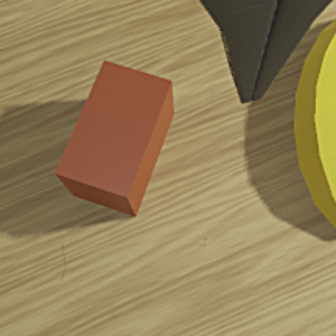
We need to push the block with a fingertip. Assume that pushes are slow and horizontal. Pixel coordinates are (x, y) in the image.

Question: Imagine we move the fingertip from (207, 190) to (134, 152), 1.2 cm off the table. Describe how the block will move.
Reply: It slides along with almost no turn.
